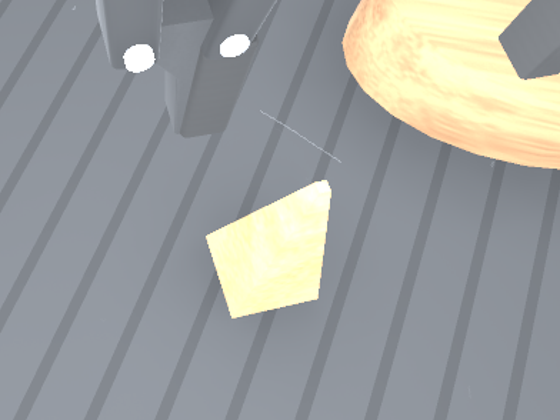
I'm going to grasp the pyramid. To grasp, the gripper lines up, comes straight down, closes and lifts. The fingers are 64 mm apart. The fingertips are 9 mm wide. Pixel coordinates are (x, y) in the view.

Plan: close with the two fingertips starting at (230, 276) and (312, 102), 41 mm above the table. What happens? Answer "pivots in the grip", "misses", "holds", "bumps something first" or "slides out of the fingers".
slides out of the fingers
